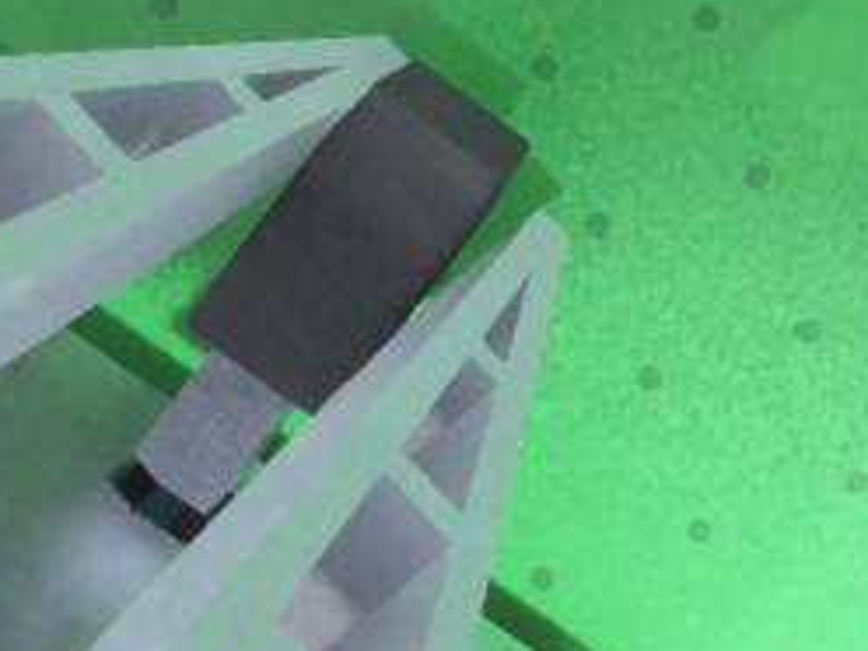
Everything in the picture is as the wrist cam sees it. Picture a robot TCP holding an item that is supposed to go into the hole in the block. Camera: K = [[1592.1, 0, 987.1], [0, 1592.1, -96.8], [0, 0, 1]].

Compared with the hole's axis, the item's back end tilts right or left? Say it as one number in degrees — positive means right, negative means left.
0
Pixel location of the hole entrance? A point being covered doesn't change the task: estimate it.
(170, 491)
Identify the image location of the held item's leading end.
(187, 466)
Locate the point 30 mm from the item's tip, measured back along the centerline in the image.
(415, 169)
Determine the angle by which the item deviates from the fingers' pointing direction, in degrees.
90°
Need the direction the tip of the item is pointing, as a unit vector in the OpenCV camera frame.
[-0.61, 0.79, 0.04]
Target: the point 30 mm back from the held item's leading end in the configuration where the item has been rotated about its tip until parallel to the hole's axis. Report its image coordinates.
(413, 167)
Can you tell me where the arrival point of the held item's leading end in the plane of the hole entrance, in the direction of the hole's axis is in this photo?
(170, 489)
